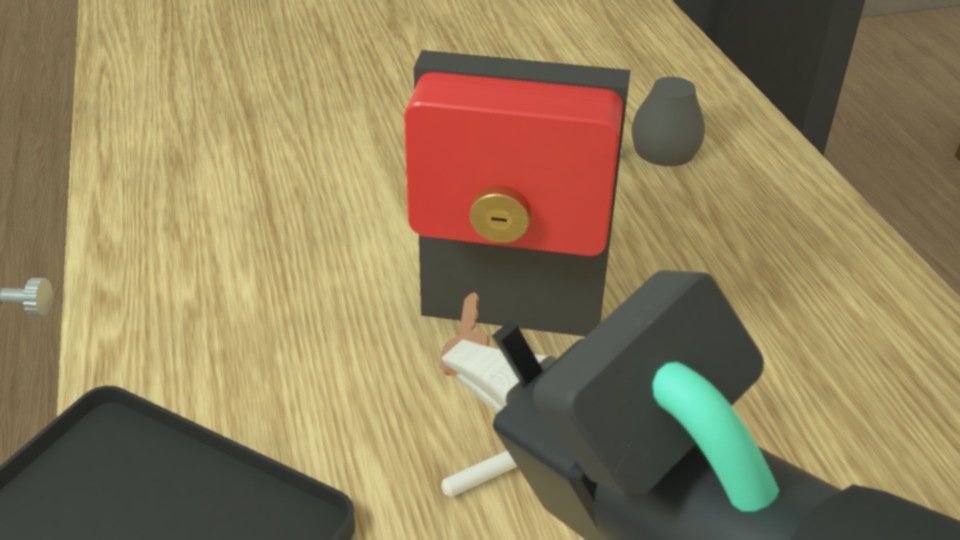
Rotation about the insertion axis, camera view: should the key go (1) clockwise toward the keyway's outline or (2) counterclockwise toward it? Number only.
1
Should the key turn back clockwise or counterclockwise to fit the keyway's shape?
clockwise
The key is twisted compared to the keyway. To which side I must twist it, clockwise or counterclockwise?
Clockwise
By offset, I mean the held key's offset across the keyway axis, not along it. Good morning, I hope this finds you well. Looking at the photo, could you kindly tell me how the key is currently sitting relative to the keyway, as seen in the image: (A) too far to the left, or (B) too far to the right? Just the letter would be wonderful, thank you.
A
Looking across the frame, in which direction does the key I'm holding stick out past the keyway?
To the left.
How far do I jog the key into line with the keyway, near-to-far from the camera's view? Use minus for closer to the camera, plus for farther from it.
+2.4 mm
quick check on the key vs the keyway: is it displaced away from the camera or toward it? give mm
toward the camera, 2.4 mm
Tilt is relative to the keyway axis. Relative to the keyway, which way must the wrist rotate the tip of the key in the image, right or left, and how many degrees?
Right, 5 degrees
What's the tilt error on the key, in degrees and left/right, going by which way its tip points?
5° left
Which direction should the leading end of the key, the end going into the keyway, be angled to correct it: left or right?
right
